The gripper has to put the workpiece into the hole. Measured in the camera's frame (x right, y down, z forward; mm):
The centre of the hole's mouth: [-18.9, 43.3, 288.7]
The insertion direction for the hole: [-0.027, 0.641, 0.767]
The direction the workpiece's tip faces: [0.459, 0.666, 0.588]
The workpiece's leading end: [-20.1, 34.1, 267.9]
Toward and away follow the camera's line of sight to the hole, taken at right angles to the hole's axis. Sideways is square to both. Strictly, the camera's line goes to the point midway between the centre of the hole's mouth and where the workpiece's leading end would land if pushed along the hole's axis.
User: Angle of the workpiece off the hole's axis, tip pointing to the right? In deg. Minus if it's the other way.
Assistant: +28
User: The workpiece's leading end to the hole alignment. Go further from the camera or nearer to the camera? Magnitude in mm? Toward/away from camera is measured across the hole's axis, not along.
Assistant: 6.0 mm further
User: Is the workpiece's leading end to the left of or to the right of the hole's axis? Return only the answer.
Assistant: Left
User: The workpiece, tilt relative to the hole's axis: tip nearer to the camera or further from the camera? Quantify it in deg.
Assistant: 12° nearer
